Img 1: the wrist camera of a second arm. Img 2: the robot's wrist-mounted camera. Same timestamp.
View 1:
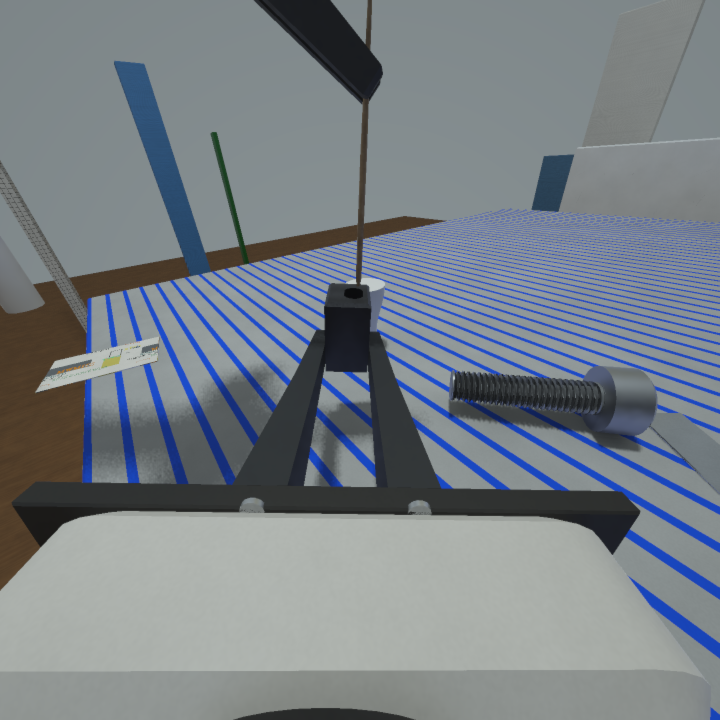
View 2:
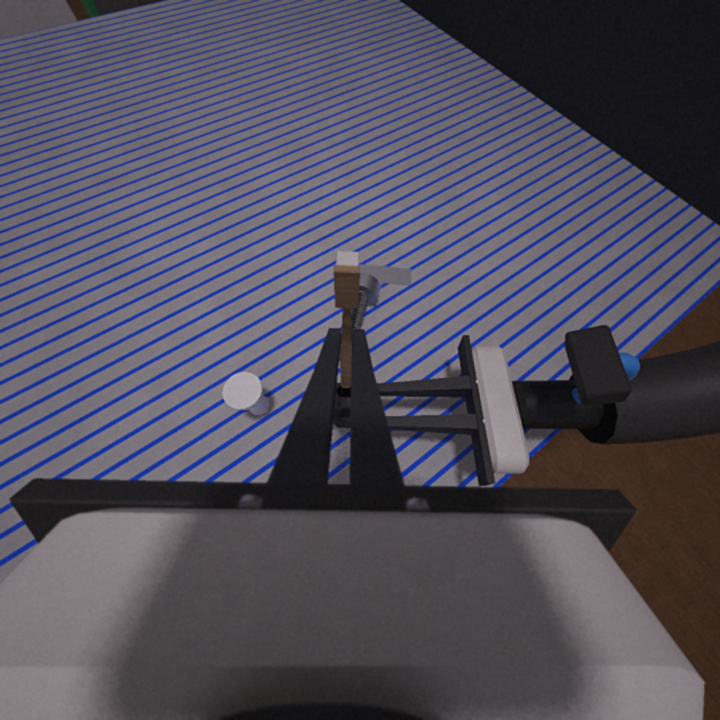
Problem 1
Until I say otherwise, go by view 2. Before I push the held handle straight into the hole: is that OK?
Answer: Yes. It's lined up and straight, so guide it straight in.

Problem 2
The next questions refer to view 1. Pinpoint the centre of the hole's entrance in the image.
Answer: [353, 293]

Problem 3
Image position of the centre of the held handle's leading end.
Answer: [358, 285]

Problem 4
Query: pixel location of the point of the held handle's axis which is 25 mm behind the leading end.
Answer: [360, 231]

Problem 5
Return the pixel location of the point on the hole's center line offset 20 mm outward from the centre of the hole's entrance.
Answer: [355, 252]

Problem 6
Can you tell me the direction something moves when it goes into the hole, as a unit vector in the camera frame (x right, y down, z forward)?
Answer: [-0.04, 0.84, 0.54]

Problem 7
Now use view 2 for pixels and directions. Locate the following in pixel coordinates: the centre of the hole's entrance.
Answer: [345, 391]

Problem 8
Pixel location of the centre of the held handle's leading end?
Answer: [346, 387]

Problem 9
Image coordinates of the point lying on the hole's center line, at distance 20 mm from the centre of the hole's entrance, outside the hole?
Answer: [346, 382]

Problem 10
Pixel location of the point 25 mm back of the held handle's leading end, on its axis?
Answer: [346, 374]

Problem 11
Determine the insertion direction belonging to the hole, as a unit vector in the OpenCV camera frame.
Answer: [-0.05, 0.46, 0.89]

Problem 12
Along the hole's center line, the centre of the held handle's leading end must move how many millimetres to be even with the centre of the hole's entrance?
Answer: 4.4 mm

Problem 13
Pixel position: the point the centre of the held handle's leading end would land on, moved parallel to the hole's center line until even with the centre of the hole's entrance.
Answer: [346, 389]

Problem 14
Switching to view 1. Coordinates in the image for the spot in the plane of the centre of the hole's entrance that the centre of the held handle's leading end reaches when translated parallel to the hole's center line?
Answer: [357, 293]

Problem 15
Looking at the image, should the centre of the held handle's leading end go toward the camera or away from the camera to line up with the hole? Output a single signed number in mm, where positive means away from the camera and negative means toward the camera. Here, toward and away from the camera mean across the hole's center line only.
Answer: 0.1
